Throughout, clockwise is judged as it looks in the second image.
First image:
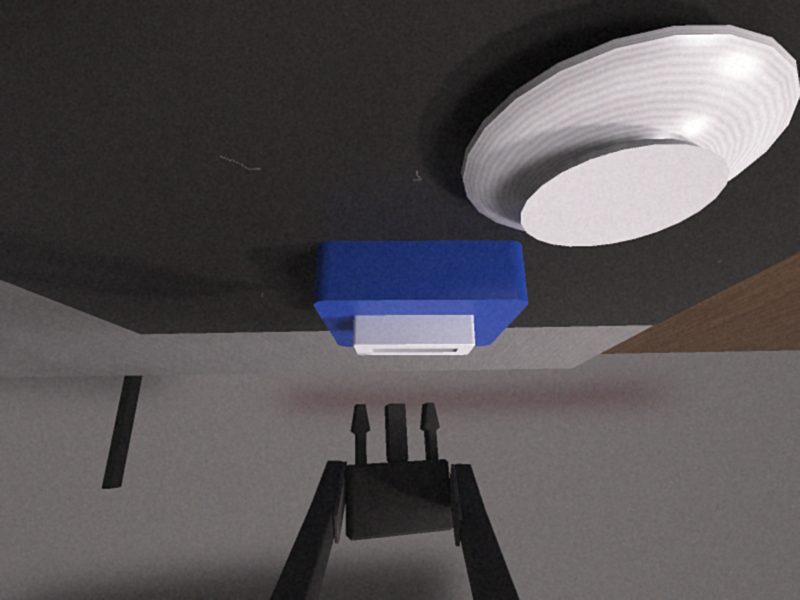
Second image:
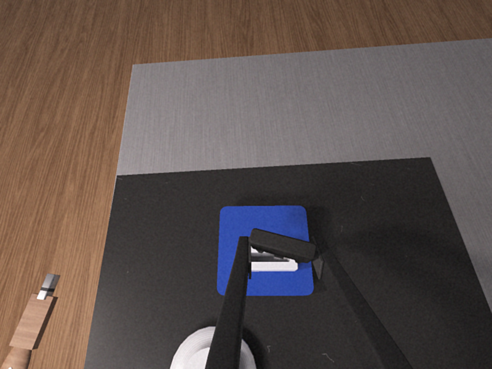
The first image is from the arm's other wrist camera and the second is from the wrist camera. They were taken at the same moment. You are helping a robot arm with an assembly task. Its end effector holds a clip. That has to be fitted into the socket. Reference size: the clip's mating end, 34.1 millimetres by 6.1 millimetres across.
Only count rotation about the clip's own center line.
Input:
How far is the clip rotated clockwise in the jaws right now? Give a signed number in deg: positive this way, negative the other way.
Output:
16
